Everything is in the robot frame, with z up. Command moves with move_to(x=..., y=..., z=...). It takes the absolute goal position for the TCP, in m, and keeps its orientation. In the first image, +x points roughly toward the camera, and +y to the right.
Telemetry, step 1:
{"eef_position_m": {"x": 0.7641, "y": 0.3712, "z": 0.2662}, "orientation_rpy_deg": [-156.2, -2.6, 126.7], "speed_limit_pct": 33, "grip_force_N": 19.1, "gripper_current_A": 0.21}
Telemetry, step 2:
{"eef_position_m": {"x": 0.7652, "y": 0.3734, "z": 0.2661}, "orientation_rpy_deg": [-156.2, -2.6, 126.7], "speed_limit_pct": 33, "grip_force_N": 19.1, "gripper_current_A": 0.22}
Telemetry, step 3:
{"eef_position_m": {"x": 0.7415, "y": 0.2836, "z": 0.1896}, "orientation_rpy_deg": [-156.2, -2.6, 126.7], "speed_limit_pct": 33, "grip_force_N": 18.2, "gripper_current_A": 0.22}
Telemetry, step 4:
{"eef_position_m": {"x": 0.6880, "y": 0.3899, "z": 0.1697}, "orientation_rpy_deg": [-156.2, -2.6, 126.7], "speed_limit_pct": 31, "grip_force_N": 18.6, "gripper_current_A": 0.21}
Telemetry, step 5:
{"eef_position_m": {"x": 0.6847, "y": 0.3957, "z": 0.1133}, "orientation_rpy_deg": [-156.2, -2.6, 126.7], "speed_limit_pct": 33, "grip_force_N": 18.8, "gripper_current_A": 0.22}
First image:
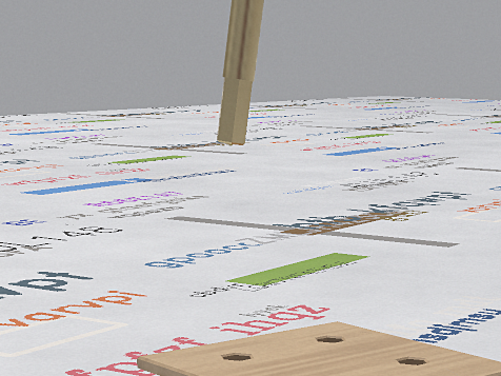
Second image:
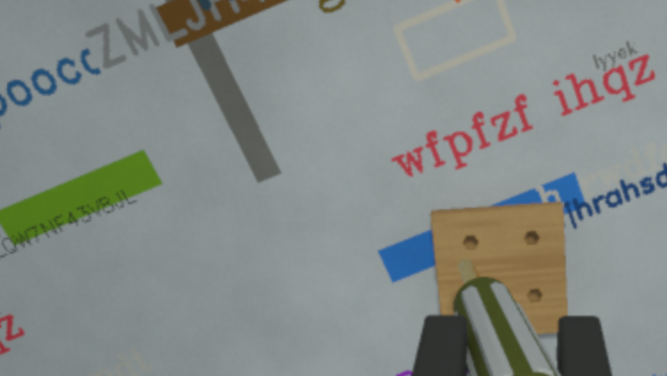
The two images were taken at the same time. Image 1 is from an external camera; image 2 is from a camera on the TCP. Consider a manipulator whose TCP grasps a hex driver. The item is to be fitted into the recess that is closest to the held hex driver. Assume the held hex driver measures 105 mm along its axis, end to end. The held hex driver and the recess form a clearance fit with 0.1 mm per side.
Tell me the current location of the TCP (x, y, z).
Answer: {"x": 0.6847, "y": 0.3957, "z": 0.1133}

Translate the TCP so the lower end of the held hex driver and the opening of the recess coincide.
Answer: move_to(x=0.6839, y=0.3966, z=0.0782)

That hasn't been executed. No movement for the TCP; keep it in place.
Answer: move_to(x=0.6847, y=0.3957, z=0.1133)
